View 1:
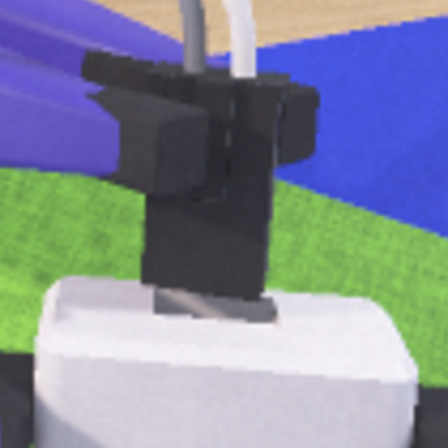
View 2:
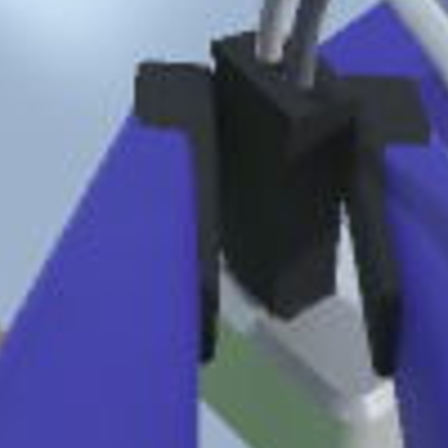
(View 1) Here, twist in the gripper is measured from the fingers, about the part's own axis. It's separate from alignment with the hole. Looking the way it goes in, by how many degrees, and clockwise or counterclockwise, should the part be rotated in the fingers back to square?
It should be rotated 30° clockwise back to square.

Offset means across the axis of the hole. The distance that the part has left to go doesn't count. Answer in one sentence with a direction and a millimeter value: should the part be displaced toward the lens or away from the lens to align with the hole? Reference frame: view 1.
It should be displaced 1.4 mm toward the lens.

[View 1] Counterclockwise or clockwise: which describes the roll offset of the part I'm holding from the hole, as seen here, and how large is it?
Clockwise, 11°.

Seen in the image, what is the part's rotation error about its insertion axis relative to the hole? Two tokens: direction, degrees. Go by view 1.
clockwise 11

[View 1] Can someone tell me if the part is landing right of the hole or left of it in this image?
It's landing left of it.

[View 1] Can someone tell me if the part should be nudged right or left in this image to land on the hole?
It should be nudged right.

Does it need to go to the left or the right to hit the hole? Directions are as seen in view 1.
right
